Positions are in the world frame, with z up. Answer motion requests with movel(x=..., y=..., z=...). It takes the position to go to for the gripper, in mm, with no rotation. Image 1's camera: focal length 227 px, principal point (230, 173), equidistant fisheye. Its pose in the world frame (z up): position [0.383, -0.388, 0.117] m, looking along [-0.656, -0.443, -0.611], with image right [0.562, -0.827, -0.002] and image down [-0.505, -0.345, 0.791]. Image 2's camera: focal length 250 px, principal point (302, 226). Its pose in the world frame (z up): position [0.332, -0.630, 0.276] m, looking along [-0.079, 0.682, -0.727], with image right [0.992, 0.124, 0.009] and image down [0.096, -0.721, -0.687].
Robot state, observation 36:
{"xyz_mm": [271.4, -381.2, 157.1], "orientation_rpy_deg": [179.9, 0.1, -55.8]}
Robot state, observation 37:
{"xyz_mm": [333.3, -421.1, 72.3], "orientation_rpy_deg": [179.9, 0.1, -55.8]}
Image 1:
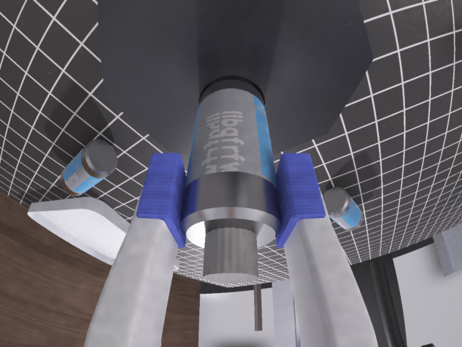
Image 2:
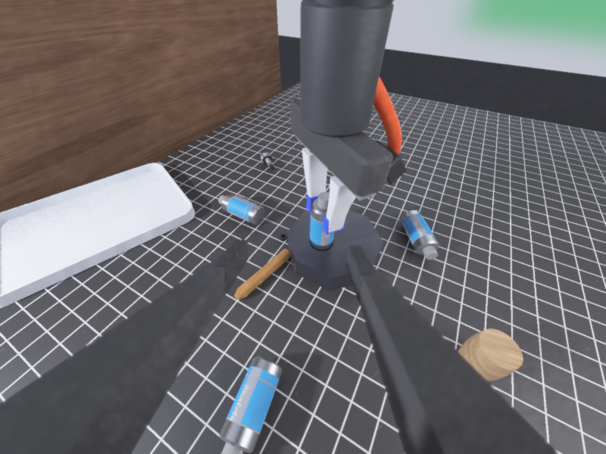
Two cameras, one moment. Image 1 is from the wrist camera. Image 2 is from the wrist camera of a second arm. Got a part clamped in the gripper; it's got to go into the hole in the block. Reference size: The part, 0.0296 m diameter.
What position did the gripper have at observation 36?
[271.4, -381.2, 157.1]
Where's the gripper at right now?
[333.3, -421.1, 72.3]
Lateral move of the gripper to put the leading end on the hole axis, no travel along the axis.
movel(x=333.5, y=-421.1, z=72.3)
